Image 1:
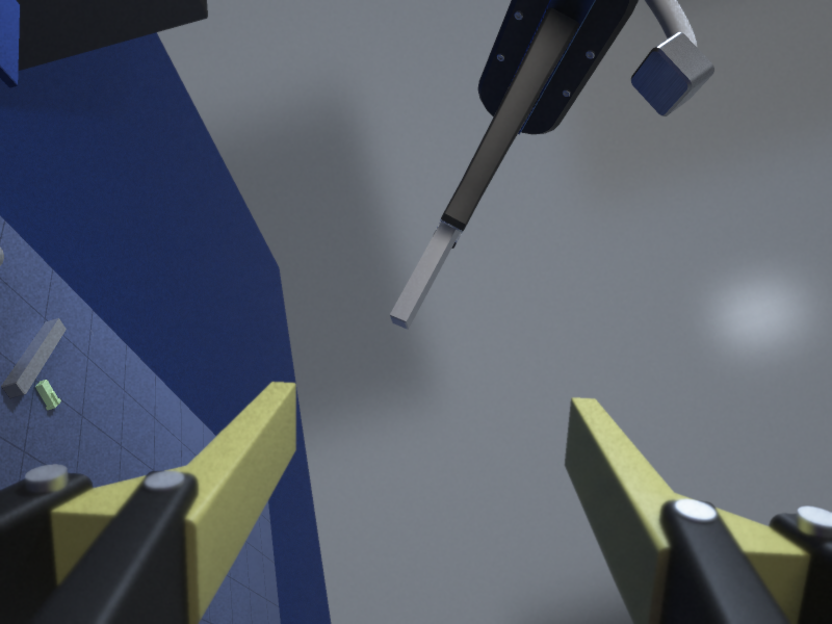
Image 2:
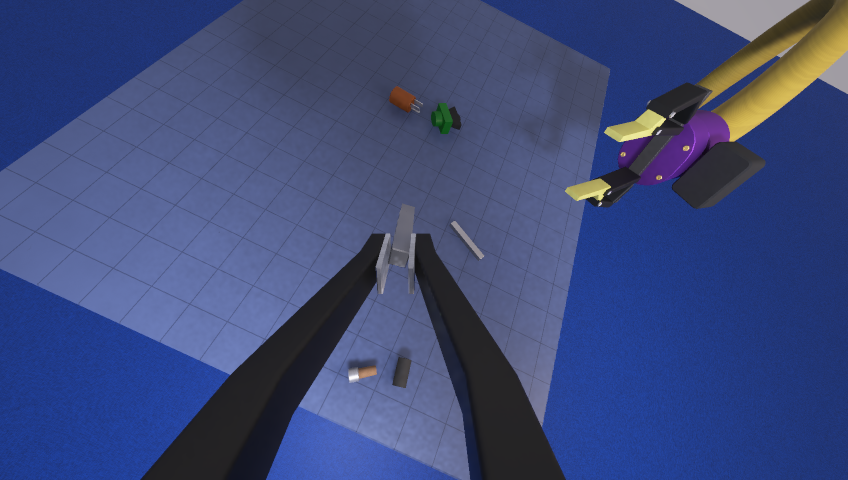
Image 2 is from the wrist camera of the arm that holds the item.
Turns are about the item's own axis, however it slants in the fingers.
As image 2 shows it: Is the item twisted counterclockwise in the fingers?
no

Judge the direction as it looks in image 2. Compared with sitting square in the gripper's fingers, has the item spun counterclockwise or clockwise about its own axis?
clockwise

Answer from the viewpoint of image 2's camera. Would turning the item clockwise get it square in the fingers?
no

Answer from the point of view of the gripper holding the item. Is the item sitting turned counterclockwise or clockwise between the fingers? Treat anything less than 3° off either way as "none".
clockwise
